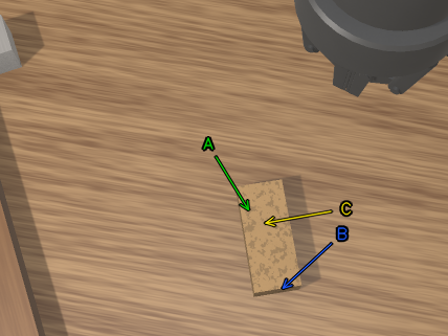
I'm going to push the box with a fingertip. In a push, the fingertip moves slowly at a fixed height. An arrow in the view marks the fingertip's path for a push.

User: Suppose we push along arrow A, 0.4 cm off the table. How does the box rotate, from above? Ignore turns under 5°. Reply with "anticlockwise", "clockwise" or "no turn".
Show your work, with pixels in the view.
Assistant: The push goes from [216, 156] to [248, 209].
In the view, it goes mostly down.
The center of mass is at [267, 237].
The push's line passes through the center of mass.
Pushing down, through the center of mass, slides it with almost no turn.
Answer: no turn
